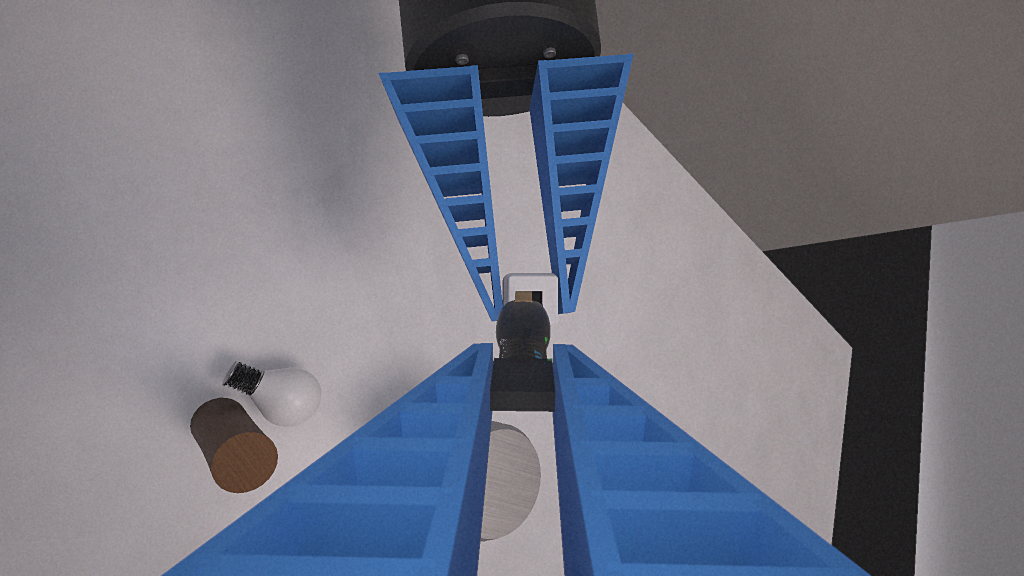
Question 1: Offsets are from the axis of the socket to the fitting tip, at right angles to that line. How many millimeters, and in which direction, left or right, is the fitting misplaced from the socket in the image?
4 mm, left
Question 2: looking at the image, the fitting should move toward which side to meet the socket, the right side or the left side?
the right side
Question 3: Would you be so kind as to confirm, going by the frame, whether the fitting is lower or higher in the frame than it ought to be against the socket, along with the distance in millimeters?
Higher, 1 mm
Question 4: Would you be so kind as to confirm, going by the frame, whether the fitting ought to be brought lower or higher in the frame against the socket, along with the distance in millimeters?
Lower, 1 mm
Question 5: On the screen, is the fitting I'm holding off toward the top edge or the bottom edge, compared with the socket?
top
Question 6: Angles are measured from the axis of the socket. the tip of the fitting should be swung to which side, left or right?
left
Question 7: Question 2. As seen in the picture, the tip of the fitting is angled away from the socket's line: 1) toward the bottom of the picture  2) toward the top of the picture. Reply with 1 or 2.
2
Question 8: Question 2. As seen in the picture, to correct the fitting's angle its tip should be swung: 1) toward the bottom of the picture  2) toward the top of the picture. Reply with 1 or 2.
1
